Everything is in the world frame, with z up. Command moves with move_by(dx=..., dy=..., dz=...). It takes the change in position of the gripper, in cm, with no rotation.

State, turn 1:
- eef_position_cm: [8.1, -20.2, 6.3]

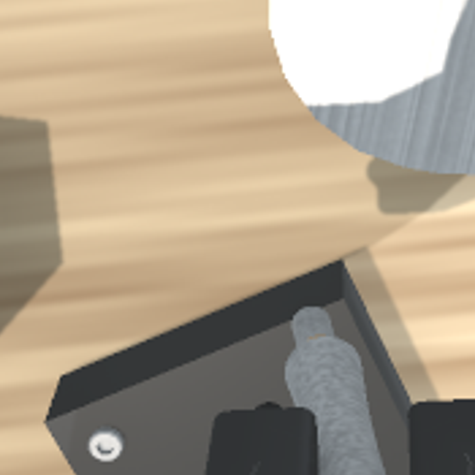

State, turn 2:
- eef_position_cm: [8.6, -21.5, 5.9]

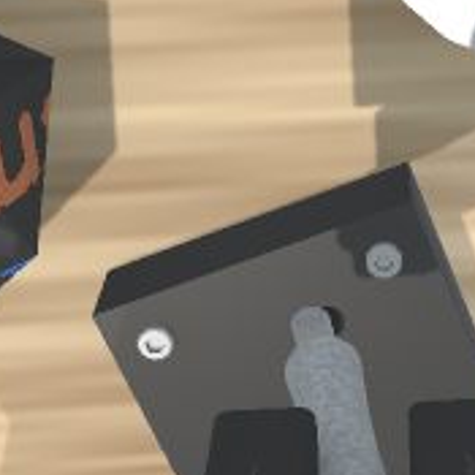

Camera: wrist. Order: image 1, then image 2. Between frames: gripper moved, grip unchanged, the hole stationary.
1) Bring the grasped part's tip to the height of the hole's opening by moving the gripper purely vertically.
move_by(dx=0.0, dy=0.0, dz=-1.8)
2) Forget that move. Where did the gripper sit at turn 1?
[8.1, -20.2, 6.3]
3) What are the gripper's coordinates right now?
[8.6, -21.5, 5.9]
